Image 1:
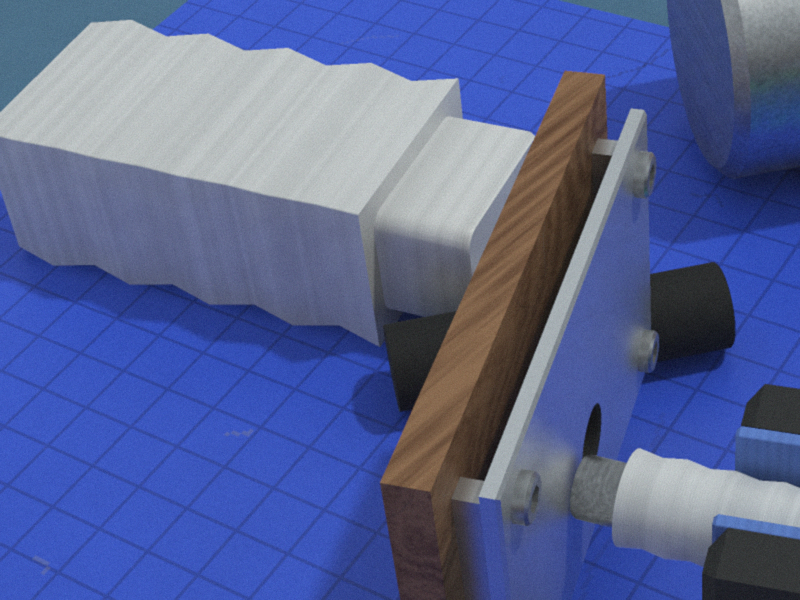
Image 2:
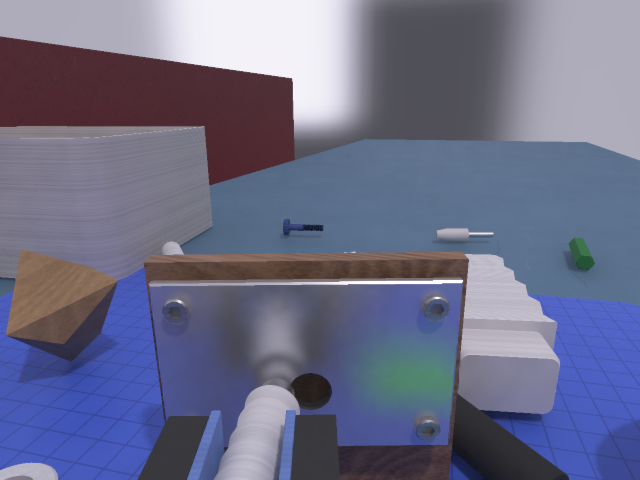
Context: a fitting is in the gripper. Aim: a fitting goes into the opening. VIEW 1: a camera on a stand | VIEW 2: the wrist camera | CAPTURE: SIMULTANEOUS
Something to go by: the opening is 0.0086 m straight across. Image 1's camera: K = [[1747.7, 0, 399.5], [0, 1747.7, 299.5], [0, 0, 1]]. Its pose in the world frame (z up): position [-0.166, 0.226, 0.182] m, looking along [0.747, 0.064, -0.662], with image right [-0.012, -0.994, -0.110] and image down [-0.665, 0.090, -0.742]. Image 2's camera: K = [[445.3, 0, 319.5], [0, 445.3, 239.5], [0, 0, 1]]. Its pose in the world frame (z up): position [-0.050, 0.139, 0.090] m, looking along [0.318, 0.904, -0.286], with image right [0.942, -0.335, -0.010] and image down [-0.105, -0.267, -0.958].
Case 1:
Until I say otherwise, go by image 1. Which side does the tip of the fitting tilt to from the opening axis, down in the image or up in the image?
Up
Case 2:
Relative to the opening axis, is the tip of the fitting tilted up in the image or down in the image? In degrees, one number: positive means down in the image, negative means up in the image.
-4
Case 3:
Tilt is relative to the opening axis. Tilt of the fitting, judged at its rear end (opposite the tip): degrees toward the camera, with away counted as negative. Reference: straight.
5°
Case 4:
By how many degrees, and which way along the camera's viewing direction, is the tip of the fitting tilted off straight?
5° away from the camera
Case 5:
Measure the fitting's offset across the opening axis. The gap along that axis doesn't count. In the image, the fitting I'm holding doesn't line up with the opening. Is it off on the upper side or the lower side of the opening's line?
lower
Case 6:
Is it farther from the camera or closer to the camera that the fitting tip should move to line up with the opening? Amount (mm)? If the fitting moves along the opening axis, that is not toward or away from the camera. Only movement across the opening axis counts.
5 mm farther
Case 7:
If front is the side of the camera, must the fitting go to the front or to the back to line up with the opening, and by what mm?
To the back, 5 mm.
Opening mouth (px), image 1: [591, 442]
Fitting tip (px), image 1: [581, 486]
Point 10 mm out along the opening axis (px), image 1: [676, 456]
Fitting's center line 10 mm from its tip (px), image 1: [665, 506]
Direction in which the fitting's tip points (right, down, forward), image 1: [-0.90, -0.19, 0.39]
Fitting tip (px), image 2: [277, 392]
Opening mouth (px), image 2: [310, 391]
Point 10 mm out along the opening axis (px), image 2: [309, 423]
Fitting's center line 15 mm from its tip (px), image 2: [262, 441]
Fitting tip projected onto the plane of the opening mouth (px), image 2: [277, 391]
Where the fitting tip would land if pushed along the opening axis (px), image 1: [576, 485]
